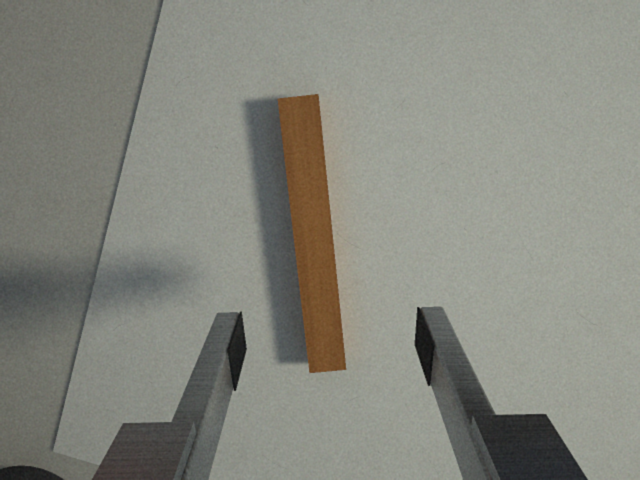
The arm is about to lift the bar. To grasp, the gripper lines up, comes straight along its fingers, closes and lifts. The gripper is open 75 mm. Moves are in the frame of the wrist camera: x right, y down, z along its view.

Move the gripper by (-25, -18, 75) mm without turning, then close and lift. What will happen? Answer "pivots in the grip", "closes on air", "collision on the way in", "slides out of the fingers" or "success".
success

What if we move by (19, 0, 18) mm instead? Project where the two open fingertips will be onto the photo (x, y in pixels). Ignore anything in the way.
(290, 322) and (445, 318)

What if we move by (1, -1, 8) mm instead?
(250, 324) and (413, 320)

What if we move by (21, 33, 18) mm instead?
(295, 391) and (451, 387)

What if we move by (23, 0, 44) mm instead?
(302, 312) and (439, 308)
